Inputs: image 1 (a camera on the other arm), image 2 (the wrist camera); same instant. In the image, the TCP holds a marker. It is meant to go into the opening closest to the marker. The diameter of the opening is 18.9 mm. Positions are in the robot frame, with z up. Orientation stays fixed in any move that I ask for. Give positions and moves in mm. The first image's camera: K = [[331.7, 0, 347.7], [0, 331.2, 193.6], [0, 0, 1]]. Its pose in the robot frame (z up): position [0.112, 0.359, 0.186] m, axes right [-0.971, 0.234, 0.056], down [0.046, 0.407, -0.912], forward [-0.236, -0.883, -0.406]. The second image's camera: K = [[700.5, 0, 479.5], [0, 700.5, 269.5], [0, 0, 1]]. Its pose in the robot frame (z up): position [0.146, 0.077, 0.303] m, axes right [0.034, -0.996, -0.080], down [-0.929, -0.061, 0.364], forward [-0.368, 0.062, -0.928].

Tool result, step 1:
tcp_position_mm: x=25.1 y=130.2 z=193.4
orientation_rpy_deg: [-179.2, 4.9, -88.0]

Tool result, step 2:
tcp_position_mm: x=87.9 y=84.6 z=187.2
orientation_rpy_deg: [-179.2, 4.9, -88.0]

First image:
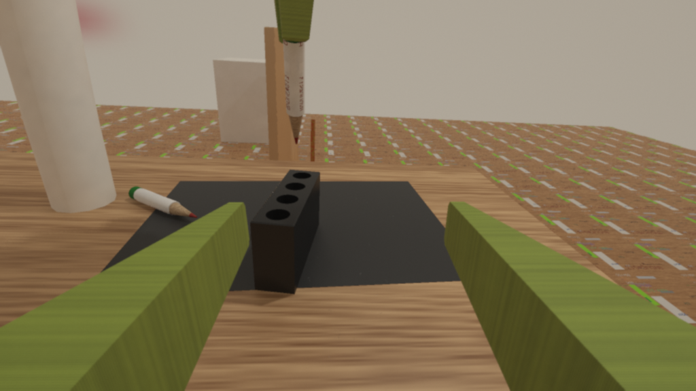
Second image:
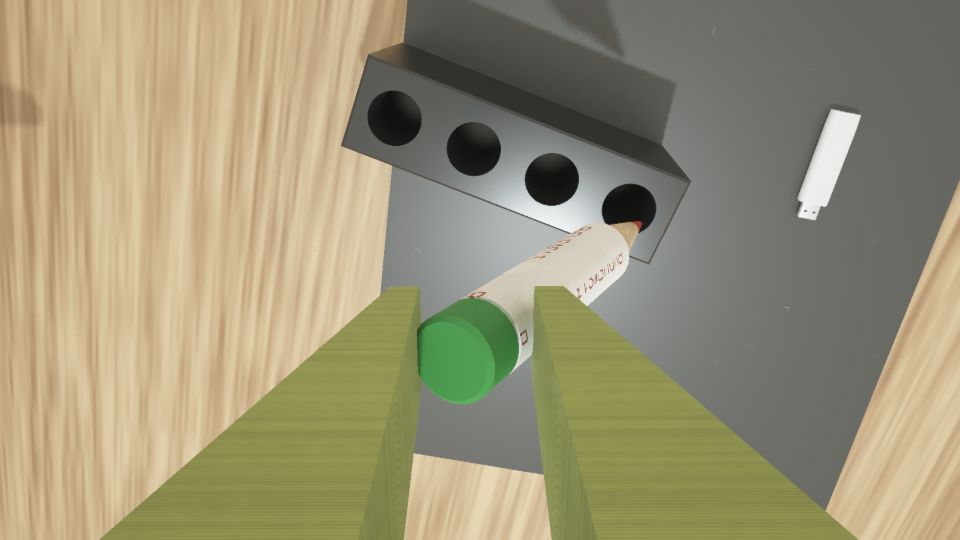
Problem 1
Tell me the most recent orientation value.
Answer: [-179.2, 4.9, -88.0]
